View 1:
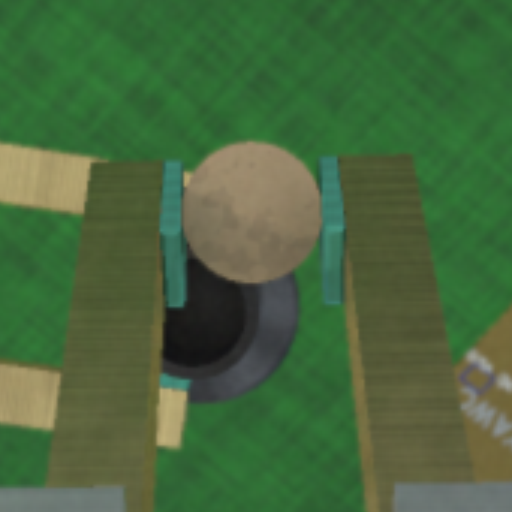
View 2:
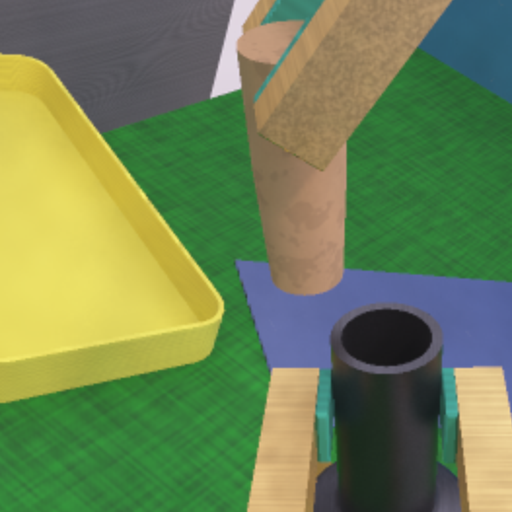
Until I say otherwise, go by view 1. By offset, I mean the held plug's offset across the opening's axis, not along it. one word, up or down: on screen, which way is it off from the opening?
up

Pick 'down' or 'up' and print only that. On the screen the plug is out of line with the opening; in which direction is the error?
up

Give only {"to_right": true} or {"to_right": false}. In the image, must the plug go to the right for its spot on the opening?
{"to_right": false}

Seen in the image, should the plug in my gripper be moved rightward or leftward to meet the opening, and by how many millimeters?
Leftward, 9 mm

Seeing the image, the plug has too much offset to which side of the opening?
The right
